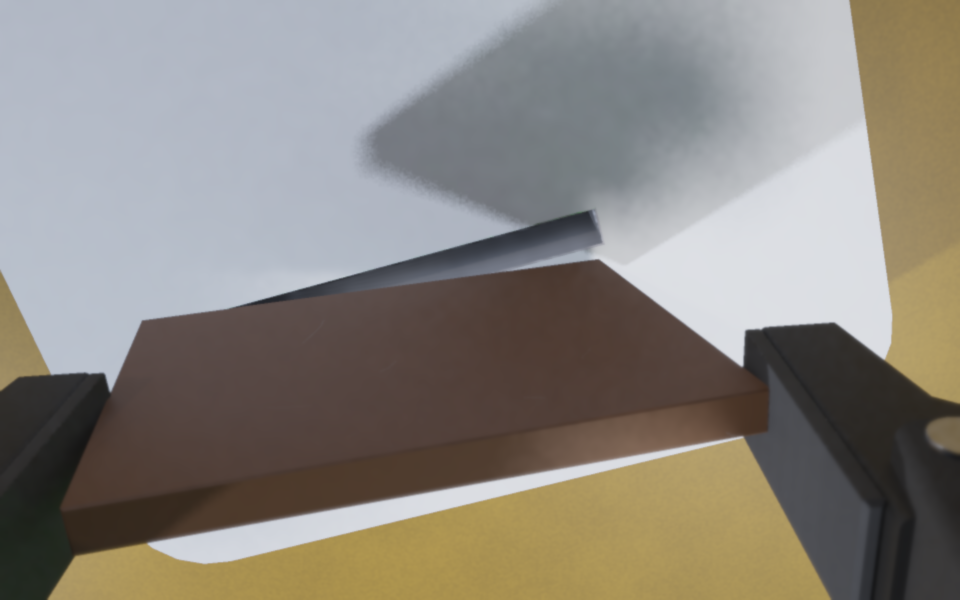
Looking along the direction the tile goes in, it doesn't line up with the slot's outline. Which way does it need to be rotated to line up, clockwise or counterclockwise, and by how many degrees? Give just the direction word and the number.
counterclockwise 12
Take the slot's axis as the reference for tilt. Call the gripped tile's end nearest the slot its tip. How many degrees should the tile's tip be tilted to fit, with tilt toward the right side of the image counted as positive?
12°
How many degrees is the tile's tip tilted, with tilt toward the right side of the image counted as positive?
-12°
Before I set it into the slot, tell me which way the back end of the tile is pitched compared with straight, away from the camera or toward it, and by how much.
Toward the camera by 6°
